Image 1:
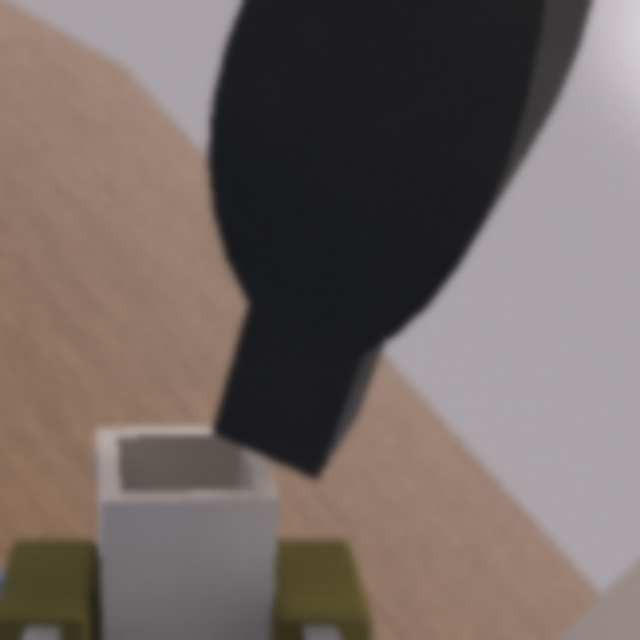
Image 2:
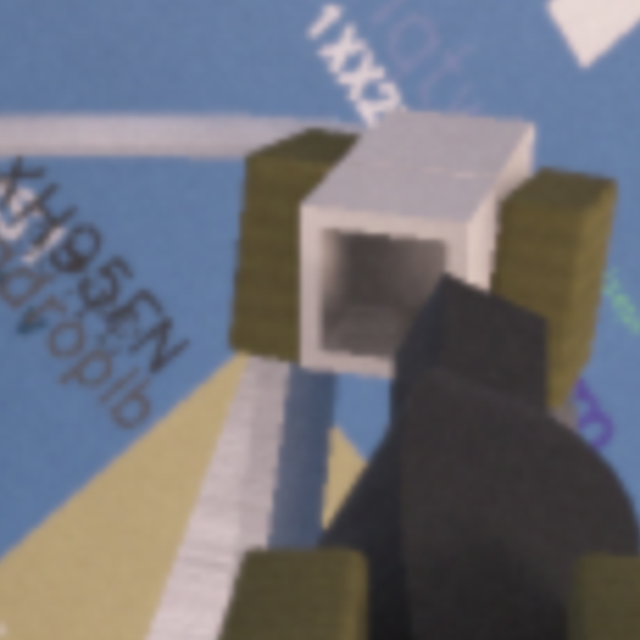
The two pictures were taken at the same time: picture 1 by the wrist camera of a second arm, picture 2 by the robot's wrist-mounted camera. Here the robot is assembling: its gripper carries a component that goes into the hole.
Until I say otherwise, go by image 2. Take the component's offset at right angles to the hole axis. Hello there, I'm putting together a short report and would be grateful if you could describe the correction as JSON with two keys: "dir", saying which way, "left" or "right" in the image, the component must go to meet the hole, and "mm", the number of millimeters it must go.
{"dir": "left", "mm": 8.2}
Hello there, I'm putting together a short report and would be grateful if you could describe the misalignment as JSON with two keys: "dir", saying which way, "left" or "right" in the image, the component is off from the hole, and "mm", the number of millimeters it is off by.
{"dir": "right", "mm": 8.2}
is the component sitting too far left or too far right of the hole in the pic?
too far right
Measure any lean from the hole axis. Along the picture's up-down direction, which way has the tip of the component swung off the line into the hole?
Upward
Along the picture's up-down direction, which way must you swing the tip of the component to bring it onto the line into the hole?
Downward
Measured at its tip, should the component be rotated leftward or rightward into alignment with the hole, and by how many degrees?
Rightward, 9°
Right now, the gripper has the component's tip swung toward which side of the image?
Left
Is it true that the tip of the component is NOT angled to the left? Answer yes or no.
no
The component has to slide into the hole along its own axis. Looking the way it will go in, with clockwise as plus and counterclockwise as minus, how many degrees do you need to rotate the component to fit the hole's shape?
-26°
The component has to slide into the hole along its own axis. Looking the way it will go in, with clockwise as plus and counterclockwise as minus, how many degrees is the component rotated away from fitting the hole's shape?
+26°
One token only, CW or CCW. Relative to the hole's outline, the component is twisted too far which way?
CW
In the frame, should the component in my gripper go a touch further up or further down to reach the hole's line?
up
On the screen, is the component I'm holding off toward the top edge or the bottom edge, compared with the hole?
bottom
